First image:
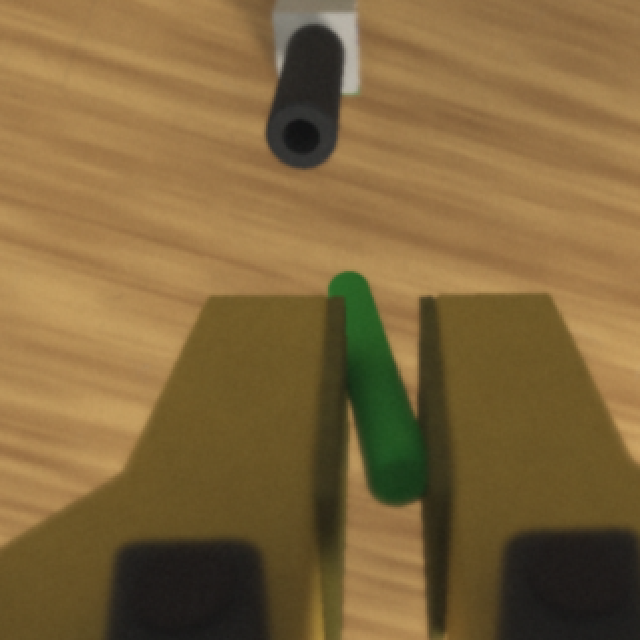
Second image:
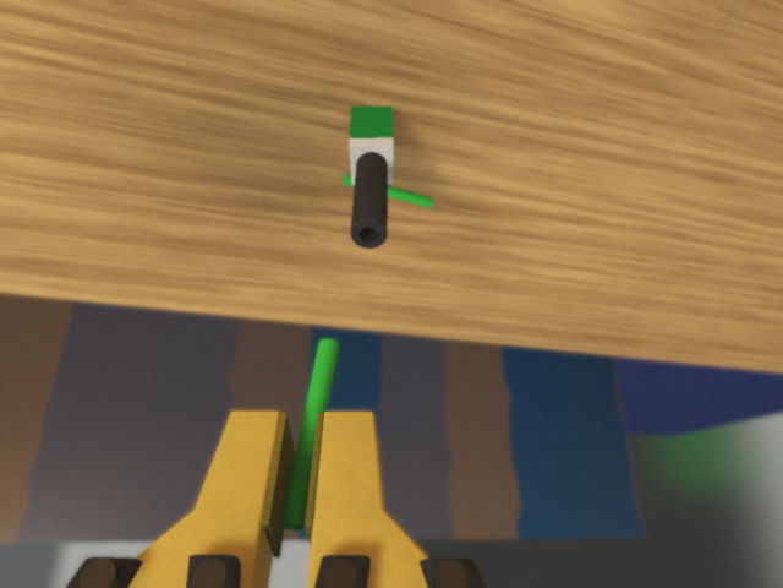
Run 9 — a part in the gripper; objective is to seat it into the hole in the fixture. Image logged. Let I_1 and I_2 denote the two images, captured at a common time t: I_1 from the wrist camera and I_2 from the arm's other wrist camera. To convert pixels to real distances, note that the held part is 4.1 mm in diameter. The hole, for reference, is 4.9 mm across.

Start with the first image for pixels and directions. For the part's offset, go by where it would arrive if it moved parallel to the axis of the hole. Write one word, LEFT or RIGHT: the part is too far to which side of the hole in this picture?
RIGHT
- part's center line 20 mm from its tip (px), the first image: (371, 373)
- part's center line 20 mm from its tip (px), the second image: (309, 436)
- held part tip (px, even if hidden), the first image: (348, 288)
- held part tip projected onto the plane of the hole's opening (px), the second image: (340, 233)
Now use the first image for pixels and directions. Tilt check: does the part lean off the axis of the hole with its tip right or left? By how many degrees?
5° left
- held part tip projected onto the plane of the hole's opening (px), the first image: (355, 139)
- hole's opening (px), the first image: (301, 137)
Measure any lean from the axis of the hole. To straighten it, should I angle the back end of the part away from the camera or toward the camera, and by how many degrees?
Away from the camera, 14 degrees
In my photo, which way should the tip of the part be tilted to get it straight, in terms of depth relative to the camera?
Toward the camera
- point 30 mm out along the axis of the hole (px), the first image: (280, 255)
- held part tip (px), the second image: (329, 341)
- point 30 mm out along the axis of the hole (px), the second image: (365, 321)
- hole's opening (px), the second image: (368, 235)
